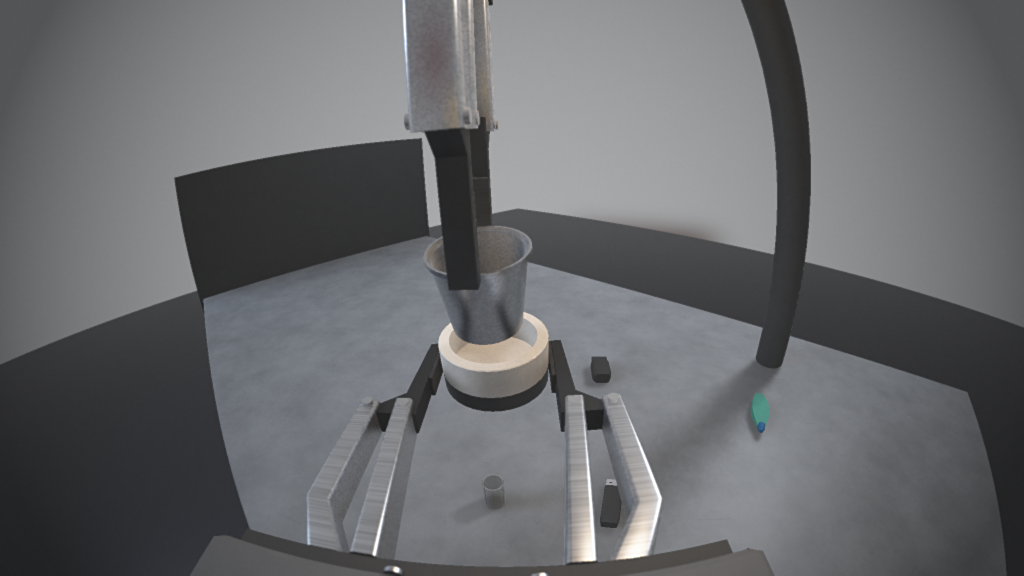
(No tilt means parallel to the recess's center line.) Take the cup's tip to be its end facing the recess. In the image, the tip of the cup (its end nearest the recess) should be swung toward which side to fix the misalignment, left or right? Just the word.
left

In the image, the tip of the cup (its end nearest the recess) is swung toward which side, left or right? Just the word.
right

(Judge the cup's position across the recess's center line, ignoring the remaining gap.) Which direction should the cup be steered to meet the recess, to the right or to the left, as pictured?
It should be steered to the right.

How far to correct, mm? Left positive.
-2 mm

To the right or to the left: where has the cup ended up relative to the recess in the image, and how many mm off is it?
To the left, 2 mm

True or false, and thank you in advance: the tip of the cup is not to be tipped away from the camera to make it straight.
True

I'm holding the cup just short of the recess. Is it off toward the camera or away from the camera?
It's off toward the camera.
